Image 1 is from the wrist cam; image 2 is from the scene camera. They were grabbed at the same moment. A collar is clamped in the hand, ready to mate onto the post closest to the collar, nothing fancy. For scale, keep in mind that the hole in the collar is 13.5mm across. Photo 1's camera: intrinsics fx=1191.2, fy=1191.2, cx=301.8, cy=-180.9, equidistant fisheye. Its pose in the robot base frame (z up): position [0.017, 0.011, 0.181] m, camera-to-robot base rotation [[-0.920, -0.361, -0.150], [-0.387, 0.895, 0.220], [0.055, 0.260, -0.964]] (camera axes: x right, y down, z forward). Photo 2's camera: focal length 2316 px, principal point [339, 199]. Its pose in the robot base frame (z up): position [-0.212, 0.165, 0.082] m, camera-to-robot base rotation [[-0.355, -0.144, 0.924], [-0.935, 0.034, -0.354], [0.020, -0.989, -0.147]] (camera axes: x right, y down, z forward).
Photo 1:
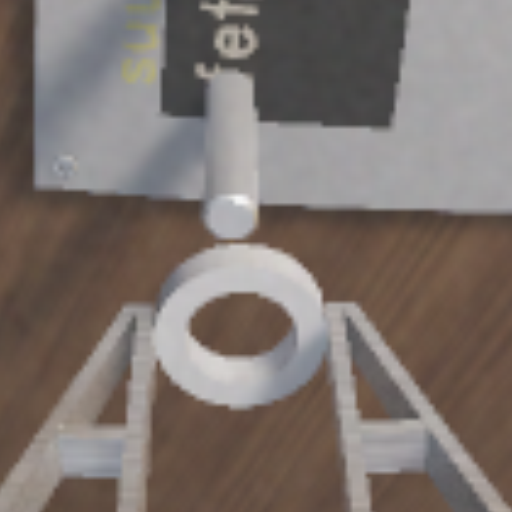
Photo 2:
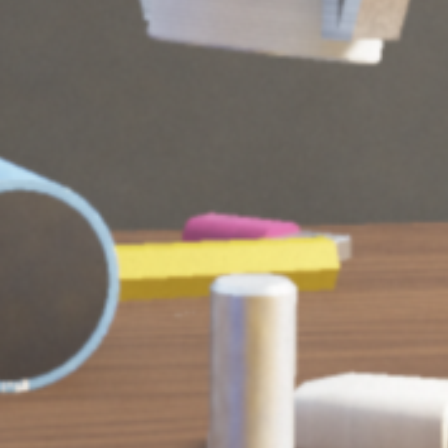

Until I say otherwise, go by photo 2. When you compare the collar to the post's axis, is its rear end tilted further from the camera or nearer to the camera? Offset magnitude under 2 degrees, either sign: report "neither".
Further
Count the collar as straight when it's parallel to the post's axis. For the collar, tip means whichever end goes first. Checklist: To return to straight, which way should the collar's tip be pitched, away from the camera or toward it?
The tip should be pitched 3° away from the camera.
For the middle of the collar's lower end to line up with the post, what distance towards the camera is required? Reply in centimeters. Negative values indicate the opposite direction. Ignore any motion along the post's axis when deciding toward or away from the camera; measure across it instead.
-0.08
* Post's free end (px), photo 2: [252, 280]
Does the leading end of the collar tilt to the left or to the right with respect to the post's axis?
Left
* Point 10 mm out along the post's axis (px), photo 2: [254, 170]
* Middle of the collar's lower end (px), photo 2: [263, 50]
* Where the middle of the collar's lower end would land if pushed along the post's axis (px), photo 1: [238, 220]
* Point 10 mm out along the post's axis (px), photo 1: [231, 262]
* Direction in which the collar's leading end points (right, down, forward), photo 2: [-0.11, 0.99, 0.09]
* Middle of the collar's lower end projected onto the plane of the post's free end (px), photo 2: [259, 282]
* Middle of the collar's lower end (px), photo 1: [239, 314]
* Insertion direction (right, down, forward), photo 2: [-0.02, 0.99, 0.15]
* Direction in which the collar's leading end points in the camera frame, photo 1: [-0.08, -0.15, 0.99]
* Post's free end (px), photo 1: [230, 220]
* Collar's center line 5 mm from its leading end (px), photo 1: [241, 336]
